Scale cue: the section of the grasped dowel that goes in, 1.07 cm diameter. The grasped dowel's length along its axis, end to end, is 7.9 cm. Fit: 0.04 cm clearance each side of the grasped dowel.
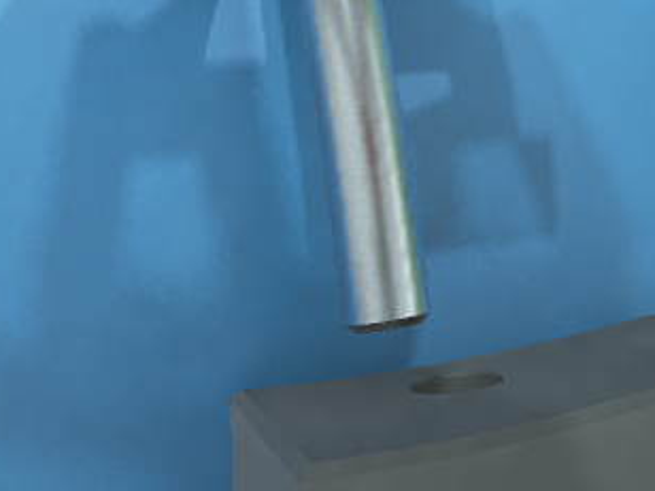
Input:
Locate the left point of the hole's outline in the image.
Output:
(408, 387)
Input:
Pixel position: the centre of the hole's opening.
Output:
(456, 382)
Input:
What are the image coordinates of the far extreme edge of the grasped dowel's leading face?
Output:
(389, 324)
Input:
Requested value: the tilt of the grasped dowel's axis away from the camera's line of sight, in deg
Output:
86°
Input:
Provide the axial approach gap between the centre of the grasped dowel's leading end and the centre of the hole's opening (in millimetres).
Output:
8.1 mm
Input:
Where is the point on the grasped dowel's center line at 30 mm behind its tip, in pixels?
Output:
(355, 89)
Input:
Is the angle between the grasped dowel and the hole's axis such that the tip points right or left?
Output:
Right
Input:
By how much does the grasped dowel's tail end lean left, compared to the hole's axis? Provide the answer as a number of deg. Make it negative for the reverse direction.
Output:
4
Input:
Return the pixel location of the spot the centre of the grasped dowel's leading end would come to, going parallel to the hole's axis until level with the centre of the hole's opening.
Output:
(391, 391)
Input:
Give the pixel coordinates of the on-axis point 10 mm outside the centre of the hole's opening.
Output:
(452, 303)
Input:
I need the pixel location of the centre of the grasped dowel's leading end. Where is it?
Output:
(388, 327)
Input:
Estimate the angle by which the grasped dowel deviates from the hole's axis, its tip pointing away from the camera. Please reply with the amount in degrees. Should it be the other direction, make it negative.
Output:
-3
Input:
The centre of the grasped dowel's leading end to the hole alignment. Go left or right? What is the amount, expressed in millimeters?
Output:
Right, 7.8 mm
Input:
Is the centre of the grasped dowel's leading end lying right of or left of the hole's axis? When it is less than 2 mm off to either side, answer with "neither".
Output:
Left
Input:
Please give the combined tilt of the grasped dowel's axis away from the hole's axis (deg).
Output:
5°
